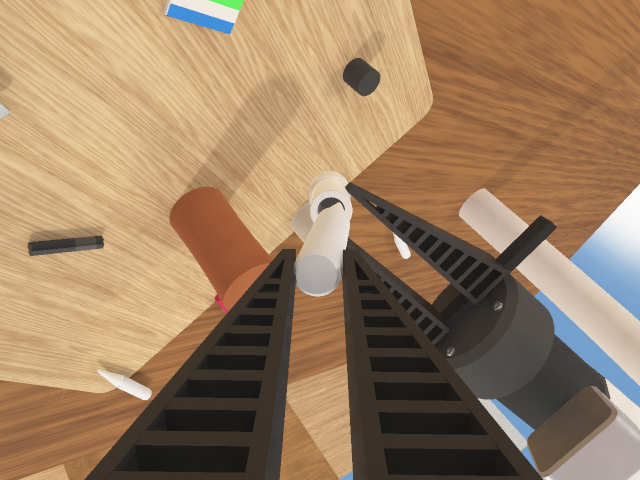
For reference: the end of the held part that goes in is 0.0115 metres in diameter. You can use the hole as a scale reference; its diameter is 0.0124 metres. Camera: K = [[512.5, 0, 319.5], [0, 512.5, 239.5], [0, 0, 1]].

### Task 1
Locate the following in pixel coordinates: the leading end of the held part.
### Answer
(338, 205)
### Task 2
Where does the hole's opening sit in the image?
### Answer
(331, 211)
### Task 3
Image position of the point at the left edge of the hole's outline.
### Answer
(317, 211)
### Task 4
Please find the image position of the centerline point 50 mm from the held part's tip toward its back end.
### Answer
(329, 232)
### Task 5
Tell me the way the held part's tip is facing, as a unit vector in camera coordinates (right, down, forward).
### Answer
[0.10, -0.25, 0.96]
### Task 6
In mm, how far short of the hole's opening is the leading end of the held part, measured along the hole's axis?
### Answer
Hard to tell when looking along the axis: probably 0 to 21 mm. A look from the side would settle it.
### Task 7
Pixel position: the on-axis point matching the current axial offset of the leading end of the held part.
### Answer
(331, 213)
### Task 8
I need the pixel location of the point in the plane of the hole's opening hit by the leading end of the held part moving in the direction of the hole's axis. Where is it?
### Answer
(338, 202)
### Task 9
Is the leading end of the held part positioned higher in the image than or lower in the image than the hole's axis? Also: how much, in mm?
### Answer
Higher, 3.7 mm
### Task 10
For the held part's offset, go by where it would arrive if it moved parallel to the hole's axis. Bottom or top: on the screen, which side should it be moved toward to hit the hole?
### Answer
bottom
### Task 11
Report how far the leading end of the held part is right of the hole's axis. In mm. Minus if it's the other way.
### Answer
3.2
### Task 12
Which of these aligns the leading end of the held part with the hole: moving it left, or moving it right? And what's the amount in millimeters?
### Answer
Left, 3.2 mm
